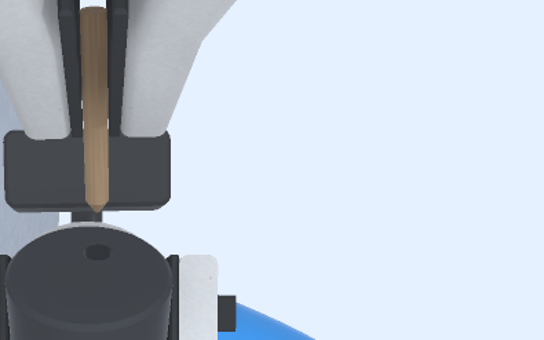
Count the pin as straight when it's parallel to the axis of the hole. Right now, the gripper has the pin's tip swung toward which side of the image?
Right
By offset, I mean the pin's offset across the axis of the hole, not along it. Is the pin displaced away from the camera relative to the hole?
No
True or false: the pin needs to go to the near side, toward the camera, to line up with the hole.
False
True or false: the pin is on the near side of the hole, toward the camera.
True
